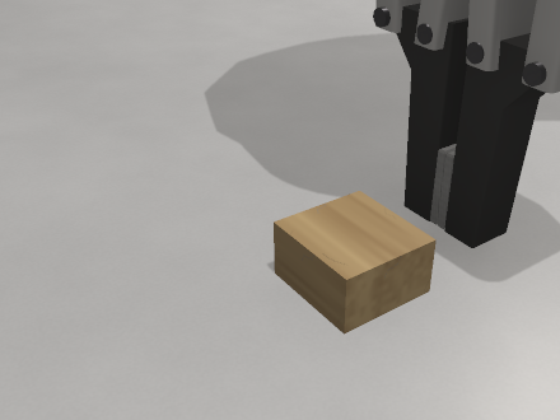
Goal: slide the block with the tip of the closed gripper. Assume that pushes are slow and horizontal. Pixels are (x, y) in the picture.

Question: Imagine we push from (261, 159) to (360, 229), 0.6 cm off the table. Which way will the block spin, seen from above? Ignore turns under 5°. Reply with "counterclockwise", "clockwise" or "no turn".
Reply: clockwise
